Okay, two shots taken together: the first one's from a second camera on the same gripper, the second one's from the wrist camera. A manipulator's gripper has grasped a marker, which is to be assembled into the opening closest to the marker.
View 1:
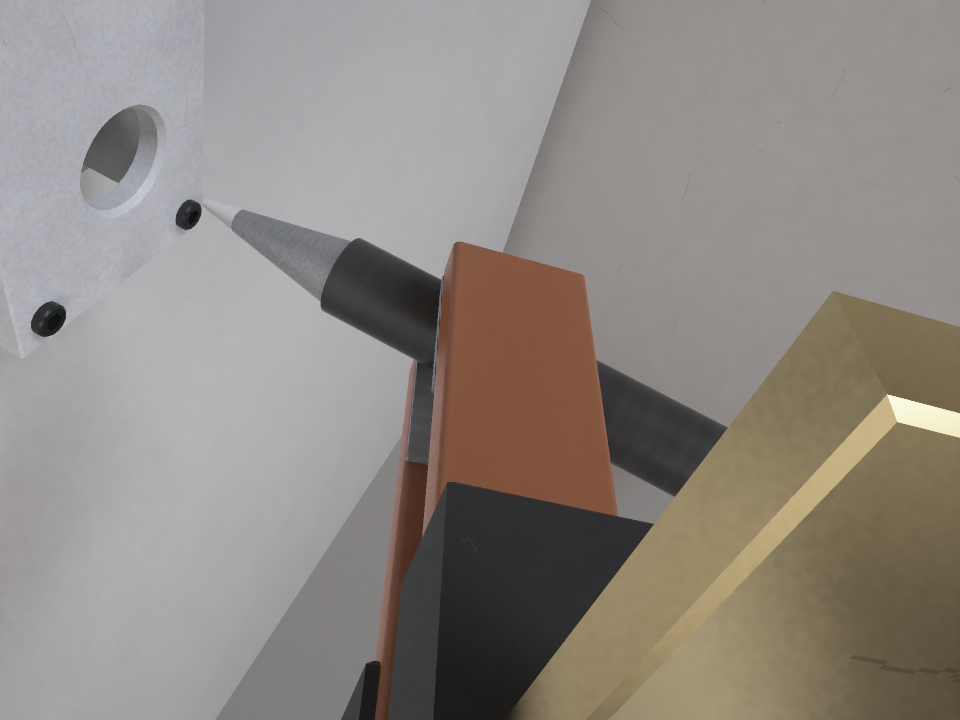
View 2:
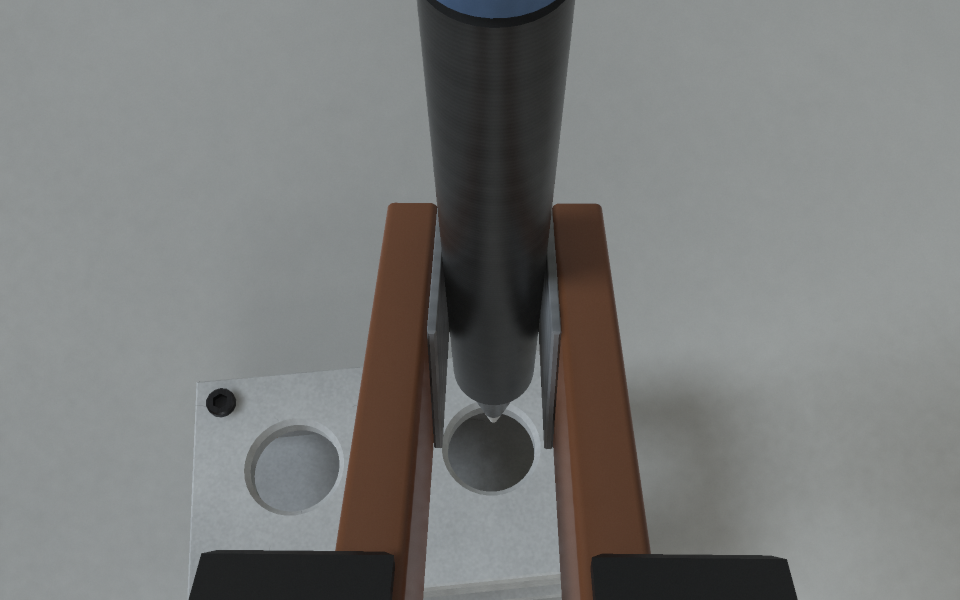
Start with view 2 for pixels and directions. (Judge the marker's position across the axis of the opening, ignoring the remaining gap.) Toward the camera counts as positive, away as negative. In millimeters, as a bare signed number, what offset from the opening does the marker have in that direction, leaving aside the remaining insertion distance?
-0.8
